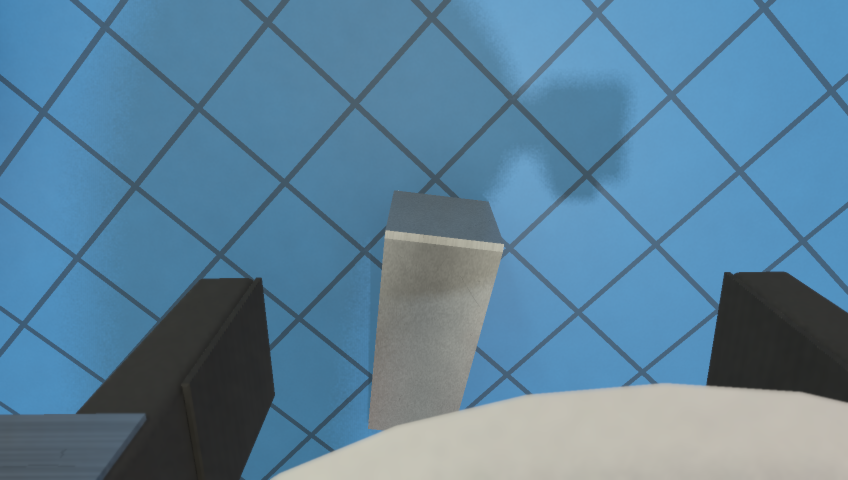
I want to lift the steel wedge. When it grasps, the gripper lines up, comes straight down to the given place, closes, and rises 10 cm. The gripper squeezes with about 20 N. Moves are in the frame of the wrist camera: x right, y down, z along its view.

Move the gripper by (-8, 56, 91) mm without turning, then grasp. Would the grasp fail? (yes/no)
yes

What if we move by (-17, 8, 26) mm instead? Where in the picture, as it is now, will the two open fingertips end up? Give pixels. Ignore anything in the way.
(218, 353) and (572, 349)

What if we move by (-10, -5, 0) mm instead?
(210, 310) and (654, 305)

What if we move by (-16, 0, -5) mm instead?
(160, 343) and (626, 338)

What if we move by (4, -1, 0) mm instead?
(293, 332) and (737, 327)

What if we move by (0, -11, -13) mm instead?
(246, 280) and (755, 274)

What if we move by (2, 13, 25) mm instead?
(308, 380) and (665, 376)
